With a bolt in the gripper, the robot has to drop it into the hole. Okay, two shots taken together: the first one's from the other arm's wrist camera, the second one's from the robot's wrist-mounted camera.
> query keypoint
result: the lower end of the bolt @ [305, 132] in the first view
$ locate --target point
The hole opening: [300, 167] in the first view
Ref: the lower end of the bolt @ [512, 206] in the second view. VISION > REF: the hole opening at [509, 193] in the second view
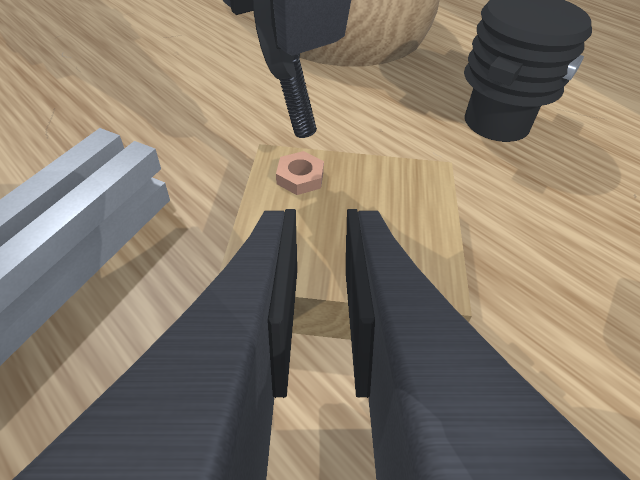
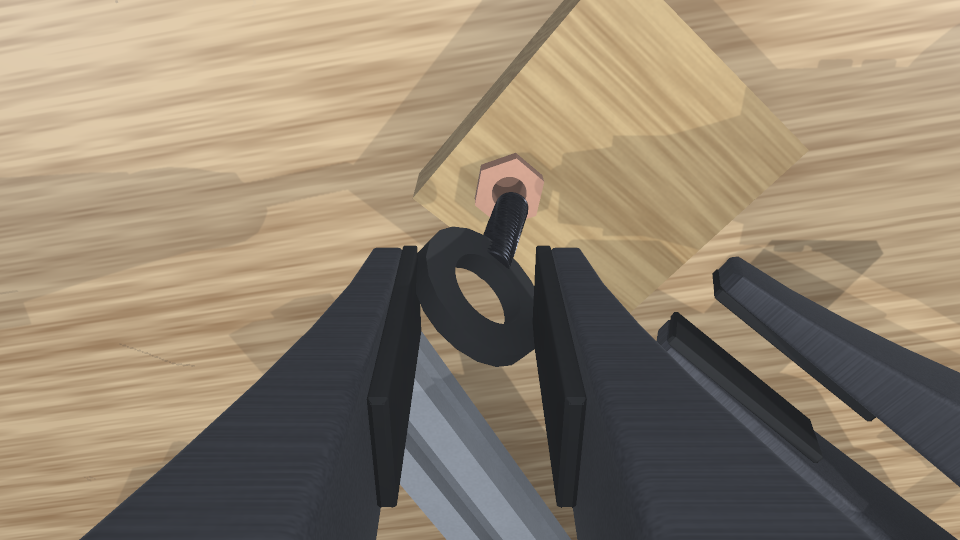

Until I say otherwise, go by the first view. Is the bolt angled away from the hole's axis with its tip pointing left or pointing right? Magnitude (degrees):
13.8° right
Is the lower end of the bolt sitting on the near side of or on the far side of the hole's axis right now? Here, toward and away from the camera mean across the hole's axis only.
far side
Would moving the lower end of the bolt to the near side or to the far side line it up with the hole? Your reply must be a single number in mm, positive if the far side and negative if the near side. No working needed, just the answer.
-1
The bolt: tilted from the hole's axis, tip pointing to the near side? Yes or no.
yes
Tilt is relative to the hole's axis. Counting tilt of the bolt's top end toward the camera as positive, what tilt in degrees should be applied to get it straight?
6.0°
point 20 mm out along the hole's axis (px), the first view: [300, 103]
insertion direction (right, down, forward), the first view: [-0.04, 0.67, 0.74]
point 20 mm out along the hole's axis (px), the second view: [514, 234]
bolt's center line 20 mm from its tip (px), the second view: [489, 269]
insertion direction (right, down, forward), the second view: [0.00, -0.45, 0.89]
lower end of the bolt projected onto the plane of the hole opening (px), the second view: [509, 185]
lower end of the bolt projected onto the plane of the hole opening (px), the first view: [305, 165]
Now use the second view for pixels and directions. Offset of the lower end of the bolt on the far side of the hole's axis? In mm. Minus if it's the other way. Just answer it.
-2
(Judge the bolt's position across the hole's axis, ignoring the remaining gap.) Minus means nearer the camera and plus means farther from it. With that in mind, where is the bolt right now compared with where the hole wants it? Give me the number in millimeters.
-2 mm
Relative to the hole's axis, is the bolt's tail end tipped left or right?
left
